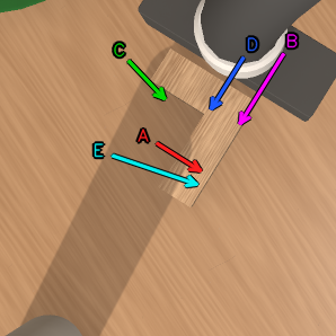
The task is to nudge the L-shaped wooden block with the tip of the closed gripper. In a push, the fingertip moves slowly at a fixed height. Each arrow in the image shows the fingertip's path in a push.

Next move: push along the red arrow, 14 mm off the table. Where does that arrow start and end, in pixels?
From (157, 143) to (199, 170)

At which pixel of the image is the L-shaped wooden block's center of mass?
(201, 123)

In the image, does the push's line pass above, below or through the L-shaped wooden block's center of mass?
Below it

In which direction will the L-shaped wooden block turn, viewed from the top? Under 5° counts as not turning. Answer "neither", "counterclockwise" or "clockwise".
counterclockwise
